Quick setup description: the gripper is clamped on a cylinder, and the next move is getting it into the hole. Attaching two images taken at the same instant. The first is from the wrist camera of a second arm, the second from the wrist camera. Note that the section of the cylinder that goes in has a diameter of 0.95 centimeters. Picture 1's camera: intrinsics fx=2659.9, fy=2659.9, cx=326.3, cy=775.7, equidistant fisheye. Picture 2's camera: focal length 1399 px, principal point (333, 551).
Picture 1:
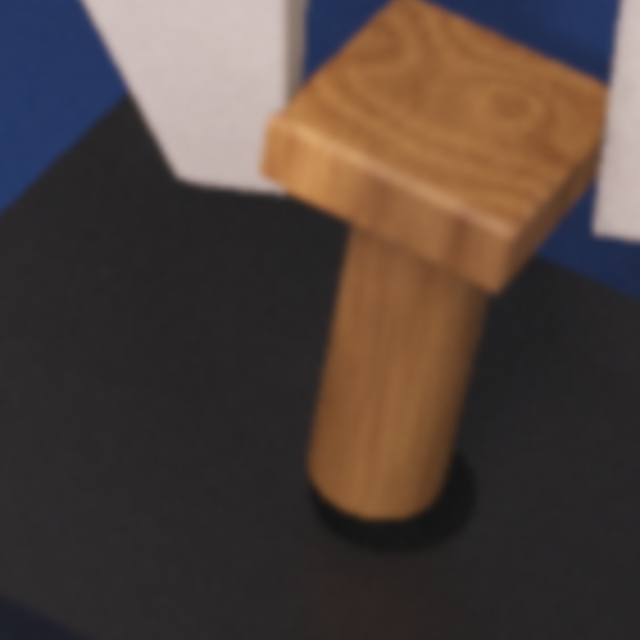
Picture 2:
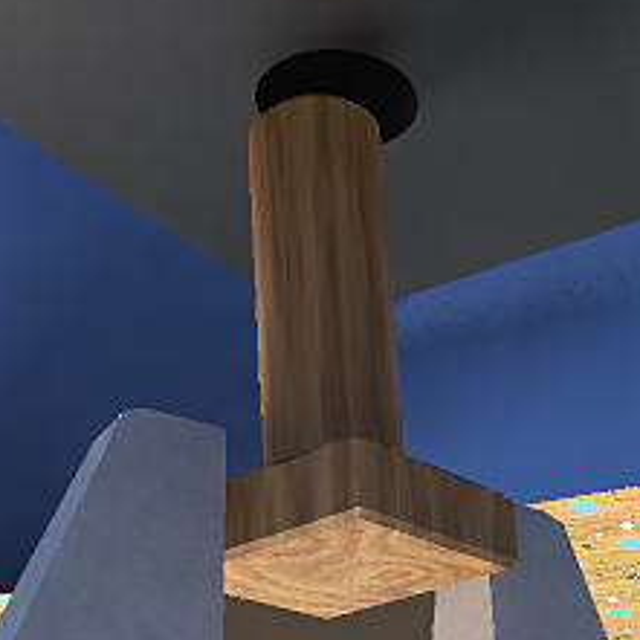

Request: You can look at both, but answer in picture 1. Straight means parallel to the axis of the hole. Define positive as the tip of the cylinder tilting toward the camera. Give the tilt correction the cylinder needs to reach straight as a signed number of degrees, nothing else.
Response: -2

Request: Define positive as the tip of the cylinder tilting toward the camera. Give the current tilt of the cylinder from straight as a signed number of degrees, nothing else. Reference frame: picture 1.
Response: 2

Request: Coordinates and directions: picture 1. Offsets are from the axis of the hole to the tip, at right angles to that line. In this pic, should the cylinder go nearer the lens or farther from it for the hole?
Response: Farther

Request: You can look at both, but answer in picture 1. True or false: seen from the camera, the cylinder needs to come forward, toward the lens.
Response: False

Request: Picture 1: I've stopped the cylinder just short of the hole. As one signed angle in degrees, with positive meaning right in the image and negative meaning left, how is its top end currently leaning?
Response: 6°

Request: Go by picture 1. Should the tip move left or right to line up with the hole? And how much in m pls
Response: Right, 0.0014 m

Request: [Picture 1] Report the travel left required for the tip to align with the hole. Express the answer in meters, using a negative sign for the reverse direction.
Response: -0.0014
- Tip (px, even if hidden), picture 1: (374, 475)
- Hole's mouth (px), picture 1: (393, 489)
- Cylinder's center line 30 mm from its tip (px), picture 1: (444, 149)
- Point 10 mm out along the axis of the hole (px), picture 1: (399, 392)
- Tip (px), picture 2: (313, 126)
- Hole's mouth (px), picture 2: (336, 103)
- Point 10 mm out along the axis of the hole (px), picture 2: (329, 223)
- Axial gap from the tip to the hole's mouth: 0.0021 m
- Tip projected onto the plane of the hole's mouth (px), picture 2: (315, 102)
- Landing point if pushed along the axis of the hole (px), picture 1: (373, 495)

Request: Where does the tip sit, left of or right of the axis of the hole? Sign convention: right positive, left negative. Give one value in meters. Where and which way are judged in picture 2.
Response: -0.0015
